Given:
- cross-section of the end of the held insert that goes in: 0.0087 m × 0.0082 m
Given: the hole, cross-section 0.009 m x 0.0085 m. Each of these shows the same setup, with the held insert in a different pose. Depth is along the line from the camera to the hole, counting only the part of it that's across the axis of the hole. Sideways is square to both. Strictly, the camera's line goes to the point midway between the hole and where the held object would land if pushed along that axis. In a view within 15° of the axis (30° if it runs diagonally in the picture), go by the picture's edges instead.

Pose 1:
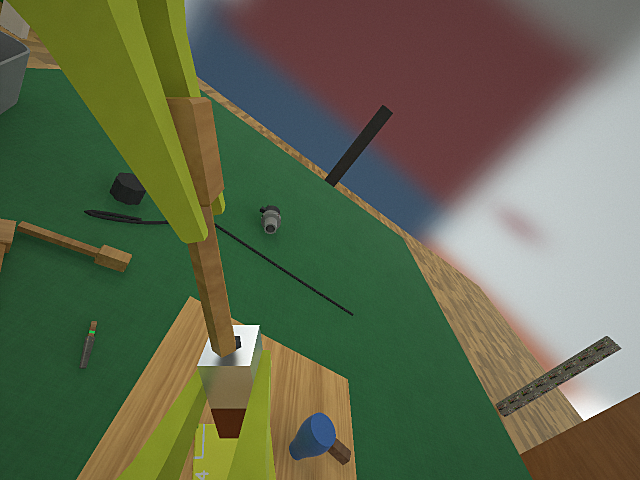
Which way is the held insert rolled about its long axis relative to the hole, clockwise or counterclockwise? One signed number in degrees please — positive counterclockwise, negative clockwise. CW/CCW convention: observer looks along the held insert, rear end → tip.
0.0
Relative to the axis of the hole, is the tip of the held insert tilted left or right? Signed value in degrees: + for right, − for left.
-1.0
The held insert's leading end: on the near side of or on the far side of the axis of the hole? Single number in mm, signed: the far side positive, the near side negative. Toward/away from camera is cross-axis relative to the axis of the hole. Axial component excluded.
-4
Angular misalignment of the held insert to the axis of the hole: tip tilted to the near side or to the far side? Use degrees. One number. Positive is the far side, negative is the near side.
-2.1
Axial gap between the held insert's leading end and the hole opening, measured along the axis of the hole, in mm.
3 mm

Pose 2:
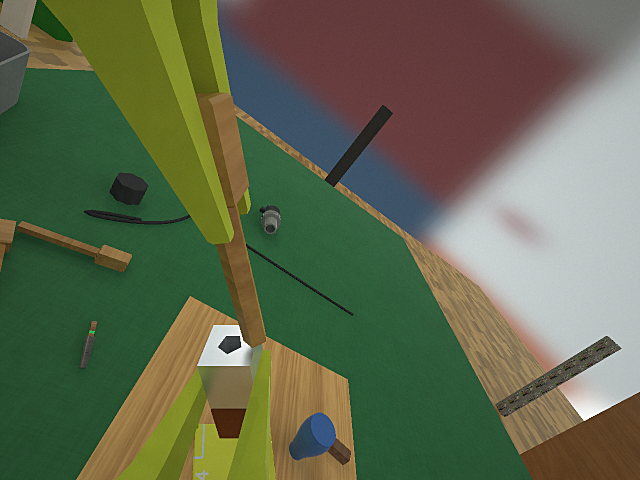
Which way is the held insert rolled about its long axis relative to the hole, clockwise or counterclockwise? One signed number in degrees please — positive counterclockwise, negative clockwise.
-4.7
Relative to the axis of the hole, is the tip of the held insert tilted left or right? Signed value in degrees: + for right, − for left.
3.8
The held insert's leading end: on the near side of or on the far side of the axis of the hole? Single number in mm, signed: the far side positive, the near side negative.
-4
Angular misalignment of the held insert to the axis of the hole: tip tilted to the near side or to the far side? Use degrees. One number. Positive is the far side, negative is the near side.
1.4
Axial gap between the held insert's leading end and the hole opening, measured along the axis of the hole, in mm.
4 mm

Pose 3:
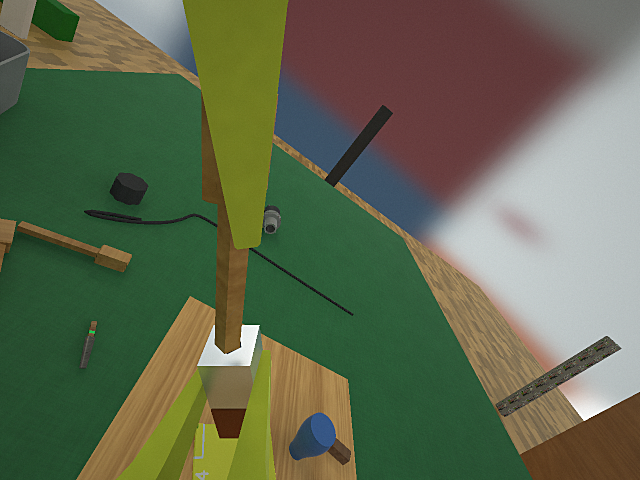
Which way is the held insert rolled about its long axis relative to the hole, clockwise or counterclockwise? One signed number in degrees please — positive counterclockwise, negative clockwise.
-1.6
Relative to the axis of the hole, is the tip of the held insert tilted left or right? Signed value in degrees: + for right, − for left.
-9.4
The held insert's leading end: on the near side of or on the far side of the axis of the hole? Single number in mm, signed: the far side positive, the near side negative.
-6
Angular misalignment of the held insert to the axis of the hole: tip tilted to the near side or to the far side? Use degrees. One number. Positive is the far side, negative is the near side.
7.0
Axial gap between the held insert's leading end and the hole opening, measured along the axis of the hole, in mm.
8 mm

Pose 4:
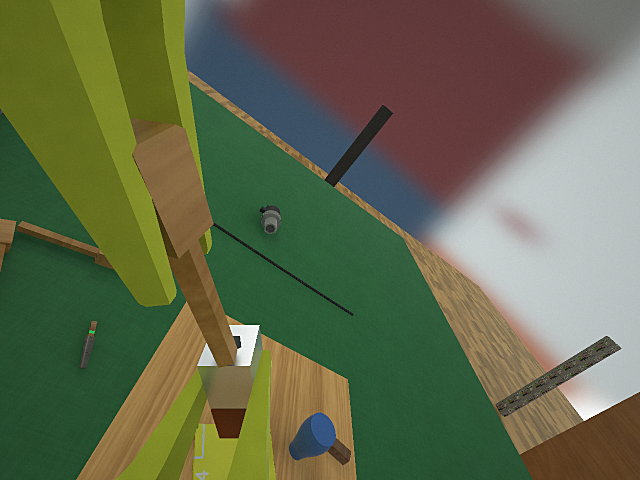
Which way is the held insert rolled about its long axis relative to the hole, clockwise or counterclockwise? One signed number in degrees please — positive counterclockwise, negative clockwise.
-19.5
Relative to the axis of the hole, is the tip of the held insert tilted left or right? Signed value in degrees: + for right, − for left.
4.7
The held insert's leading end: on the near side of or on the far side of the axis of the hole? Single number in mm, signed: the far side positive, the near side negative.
-6
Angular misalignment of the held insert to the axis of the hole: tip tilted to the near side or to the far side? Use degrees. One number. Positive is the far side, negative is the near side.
10.2
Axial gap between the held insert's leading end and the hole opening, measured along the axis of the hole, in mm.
1 mm
